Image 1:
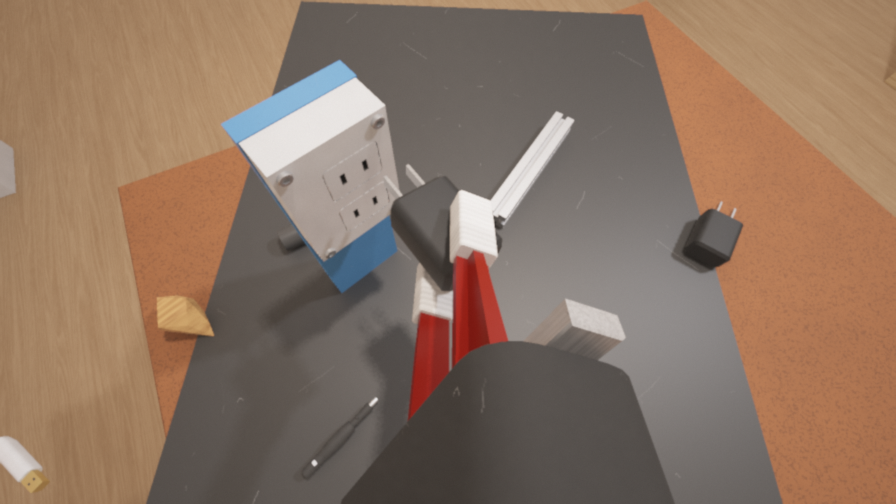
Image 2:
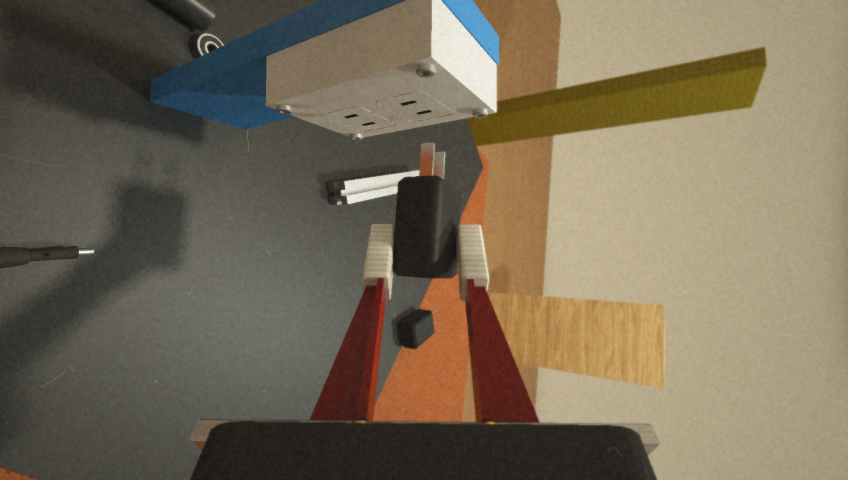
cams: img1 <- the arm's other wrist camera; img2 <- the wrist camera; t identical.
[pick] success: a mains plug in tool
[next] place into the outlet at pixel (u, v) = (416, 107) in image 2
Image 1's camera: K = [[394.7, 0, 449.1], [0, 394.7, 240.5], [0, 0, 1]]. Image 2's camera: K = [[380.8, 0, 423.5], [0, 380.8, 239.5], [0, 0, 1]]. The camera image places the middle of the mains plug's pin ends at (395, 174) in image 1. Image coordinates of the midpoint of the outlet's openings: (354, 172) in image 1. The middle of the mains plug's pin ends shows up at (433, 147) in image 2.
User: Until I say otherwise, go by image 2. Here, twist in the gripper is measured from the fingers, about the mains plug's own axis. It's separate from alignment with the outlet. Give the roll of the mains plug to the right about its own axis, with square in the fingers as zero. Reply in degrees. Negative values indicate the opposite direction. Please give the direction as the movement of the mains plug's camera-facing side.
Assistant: -24.7
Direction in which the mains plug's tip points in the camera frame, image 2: [0.06, -1.00, 0.07]
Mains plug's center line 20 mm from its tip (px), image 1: (420, 203)

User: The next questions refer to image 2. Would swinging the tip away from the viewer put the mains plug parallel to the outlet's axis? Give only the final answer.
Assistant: No

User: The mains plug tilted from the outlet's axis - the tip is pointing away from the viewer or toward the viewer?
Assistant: Away

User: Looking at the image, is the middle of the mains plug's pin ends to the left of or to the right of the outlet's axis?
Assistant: Right

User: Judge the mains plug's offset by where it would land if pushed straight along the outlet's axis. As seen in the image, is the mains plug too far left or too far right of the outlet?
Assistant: Too far right
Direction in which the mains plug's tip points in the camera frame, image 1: [-0.61, -0.73, 0.32]
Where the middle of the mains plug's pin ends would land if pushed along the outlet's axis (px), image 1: (377, 155)

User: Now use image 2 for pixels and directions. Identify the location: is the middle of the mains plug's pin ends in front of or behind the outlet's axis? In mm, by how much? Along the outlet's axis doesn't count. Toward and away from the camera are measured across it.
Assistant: 11.6 mm behind
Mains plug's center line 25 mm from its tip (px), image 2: (430, 199)
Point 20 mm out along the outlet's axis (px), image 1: (379, 198)
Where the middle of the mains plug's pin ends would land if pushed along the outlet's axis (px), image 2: (434, 117)

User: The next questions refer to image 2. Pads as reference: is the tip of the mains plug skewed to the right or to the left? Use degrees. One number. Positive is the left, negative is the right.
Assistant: -3.2

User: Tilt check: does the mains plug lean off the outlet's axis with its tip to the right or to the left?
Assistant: Right

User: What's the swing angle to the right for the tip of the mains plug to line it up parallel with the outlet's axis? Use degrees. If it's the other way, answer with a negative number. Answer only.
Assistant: -3.0
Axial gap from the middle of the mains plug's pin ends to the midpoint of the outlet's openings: 14.4 mm
